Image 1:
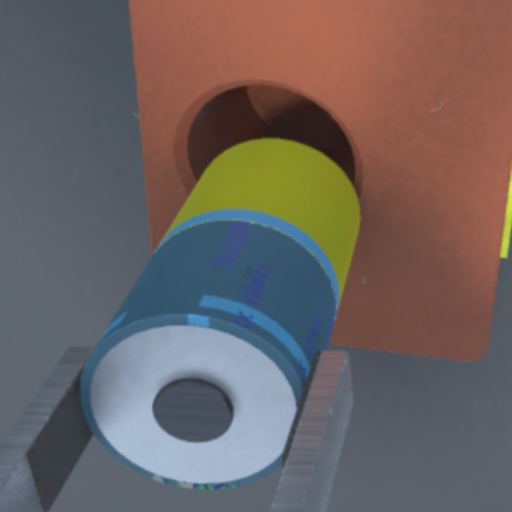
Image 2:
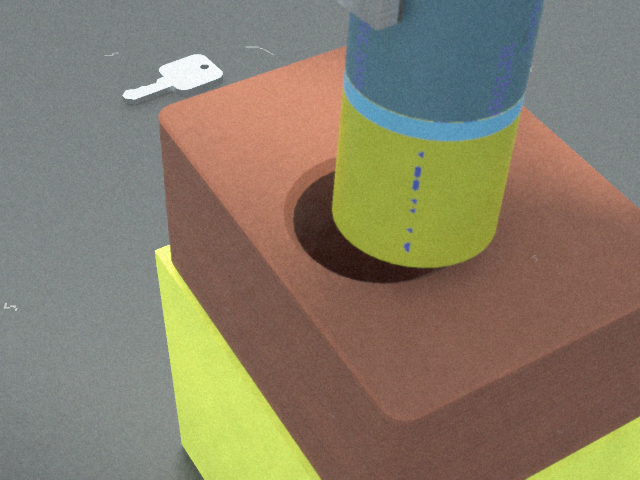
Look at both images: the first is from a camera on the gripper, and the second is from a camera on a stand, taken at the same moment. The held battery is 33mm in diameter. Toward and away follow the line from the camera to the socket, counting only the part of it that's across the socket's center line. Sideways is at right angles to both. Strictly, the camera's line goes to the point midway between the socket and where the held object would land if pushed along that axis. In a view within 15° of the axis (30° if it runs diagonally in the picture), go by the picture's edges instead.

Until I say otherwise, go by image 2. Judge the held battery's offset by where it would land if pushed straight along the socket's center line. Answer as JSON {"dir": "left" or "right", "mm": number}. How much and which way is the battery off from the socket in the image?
{"dir": "right", "mm": 7.3}
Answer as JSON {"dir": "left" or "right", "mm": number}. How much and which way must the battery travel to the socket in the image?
{"dir": "left", "mm": 7.3}
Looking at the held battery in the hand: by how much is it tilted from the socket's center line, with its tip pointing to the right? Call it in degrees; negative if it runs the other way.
-0.9
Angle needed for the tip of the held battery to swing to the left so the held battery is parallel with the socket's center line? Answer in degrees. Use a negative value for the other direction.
-0.9
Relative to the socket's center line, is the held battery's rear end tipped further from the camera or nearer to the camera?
further
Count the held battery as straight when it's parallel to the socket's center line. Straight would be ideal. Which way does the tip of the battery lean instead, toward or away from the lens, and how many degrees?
Toward the lens, 5.5°
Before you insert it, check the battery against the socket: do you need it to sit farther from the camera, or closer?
Farther
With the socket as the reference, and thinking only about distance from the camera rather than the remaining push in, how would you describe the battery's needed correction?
Further from the camera
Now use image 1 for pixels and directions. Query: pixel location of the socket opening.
(268, 166)
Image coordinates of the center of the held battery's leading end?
(279, 211)
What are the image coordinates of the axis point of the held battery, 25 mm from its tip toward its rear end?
(251, 276)
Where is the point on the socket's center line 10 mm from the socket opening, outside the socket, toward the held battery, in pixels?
(254, 190)
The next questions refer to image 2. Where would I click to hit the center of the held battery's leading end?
(414, 214)
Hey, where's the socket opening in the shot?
(377, 214)
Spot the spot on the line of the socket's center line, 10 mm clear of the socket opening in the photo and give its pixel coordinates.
(381, 178)
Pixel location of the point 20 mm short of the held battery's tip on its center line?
(426, 131)
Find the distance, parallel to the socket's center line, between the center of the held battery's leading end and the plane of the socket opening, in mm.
4.7 mm
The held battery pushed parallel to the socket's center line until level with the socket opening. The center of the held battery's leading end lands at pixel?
(411, 230)
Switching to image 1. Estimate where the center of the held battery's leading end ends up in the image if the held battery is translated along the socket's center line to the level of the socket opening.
(285, 199)
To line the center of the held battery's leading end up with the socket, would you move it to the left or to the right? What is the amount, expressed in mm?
6.2 mm left
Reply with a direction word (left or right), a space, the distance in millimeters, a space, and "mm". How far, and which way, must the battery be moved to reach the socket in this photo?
left 6.2 mm
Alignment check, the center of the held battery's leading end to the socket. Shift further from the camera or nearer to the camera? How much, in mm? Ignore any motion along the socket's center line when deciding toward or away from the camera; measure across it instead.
5.4 mm nearer
